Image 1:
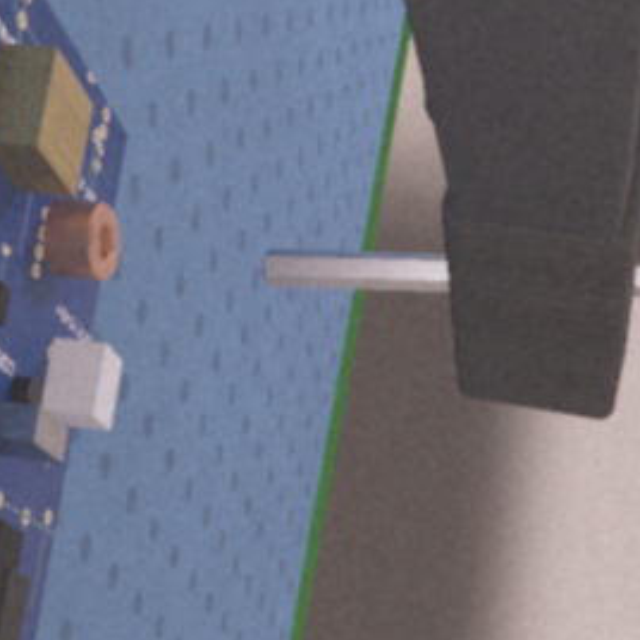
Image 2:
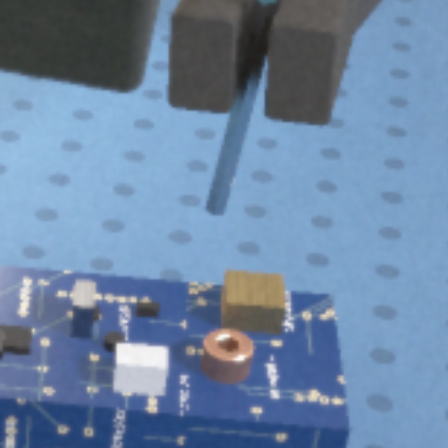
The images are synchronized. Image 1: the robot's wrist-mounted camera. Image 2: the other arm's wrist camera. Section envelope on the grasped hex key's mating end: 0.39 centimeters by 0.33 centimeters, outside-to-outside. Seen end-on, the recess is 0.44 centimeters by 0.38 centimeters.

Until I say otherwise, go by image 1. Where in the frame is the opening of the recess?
[106, 242]
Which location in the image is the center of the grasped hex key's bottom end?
[266, 267]
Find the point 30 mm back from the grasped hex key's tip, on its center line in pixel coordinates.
[547, 275]
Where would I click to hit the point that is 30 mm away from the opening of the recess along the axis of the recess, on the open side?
[363, 267]
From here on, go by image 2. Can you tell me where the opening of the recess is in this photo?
[229, 343]
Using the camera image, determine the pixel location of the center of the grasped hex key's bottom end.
[215, 210]
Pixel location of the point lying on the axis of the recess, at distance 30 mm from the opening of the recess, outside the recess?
[253, 199]
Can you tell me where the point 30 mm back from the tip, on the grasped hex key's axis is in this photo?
[255, 59]
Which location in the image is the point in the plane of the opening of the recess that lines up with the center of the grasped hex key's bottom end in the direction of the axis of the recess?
[200, 309]
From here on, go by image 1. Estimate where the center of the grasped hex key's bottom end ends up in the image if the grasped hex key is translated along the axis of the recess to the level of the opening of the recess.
[70, 248]
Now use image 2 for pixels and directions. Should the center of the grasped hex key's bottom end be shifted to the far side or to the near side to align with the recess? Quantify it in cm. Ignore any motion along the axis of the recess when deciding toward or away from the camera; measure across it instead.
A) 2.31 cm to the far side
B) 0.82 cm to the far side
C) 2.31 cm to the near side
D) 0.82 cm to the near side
D
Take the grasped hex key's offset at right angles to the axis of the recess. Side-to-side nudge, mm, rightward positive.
6.0 mm
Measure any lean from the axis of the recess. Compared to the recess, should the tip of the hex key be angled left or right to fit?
Right.
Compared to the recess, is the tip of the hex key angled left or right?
Left.
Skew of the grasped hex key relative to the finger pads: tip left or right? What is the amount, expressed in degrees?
Left, 10°
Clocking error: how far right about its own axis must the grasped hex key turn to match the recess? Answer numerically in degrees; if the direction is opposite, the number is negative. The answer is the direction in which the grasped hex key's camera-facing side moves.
12
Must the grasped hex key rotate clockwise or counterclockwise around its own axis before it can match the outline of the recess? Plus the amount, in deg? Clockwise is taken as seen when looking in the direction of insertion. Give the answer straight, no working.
Counterclockwise, 12°
